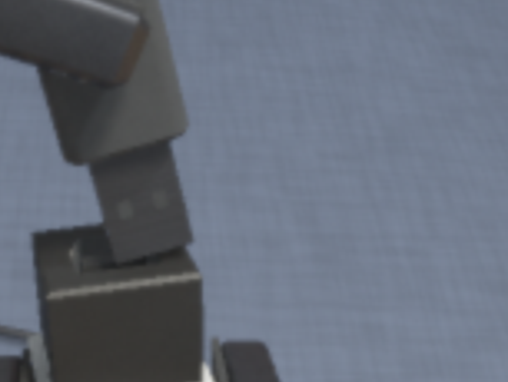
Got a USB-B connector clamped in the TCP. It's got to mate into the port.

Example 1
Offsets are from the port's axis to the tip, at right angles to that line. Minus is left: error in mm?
4 mm
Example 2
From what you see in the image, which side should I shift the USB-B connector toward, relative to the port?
The left
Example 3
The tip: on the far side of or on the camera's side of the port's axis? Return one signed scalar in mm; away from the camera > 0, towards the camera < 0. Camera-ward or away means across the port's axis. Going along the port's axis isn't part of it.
0
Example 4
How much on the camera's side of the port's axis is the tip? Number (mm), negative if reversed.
0
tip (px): [149, 239]
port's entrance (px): [112, 251]
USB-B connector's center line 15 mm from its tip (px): [113, 104]
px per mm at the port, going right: 9.8
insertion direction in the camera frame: [0.05, 0.84, 0.55]
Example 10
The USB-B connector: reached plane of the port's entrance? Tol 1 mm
yes
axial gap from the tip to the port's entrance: 1 mm
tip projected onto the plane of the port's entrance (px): [149, 247]
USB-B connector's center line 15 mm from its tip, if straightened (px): [143, 99]
